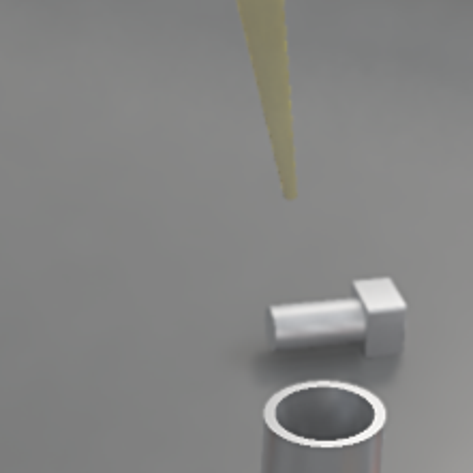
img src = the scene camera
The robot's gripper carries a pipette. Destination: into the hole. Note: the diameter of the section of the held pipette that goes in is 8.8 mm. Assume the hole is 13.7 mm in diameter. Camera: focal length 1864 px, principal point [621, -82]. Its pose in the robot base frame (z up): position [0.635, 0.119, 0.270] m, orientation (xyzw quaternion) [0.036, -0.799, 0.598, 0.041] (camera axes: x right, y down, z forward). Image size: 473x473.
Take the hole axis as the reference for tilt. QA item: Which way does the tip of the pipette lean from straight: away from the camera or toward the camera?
The tip leans 7° away from the camera.
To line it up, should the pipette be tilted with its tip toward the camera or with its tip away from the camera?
Tilt it 7° with its tip toward the camera.
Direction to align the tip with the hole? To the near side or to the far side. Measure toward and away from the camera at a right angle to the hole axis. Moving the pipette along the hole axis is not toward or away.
Near side
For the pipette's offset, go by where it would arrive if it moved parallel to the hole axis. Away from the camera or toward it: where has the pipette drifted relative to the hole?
Away from it
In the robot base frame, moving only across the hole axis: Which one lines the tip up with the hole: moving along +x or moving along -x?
-x
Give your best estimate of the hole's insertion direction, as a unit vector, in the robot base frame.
[0.00, 0.00, -1.00]
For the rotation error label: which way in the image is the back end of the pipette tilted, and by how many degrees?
Left, 10°
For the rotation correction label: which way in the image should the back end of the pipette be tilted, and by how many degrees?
Right, 10°
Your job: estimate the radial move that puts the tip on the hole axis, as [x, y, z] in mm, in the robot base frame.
[-7.9, 8.6, 0.0]
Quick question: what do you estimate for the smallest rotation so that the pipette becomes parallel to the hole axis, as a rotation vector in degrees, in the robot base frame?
[8, -9, 0]
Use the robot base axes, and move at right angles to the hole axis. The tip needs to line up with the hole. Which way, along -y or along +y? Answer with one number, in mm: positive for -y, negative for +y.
-8.6
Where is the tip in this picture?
[290, 196]
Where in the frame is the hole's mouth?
[325, 413]
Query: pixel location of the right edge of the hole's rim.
[375, 414]
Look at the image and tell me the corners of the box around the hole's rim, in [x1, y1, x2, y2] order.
[274, 386, 375, 440]
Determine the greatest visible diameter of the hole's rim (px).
101
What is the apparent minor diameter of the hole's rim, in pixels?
54
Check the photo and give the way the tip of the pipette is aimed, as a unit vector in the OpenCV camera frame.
[0.06, 0.91, 0.41]
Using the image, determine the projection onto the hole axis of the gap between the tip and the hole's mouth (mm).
27.6
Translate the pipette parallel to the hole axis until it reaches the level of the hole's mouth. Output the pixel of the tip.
[279, 374]
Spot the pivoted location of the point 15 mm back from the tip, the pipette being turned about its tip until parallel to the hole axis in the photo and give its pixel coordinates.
[297, 95]
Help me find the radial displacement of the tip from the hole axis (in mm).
11.7
